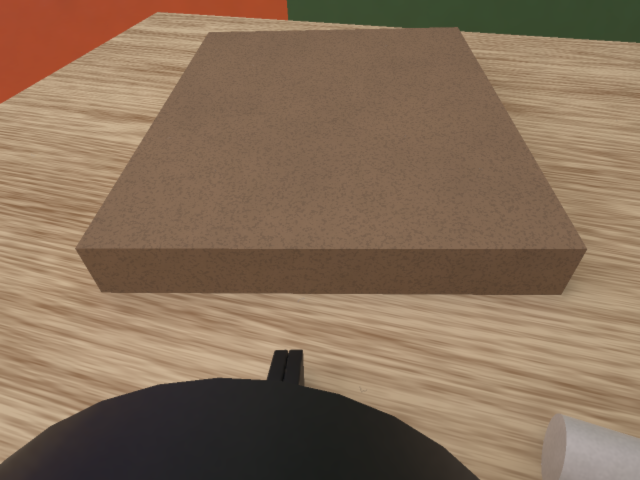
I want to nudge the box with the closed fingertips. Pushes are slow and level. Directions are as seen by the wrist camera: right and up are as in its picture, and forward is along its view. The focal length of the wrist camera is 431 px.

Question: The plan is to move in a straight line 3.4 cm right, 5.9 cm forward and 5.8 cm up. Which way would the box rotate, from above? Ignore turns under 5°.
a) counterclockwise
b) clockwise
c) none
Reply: a
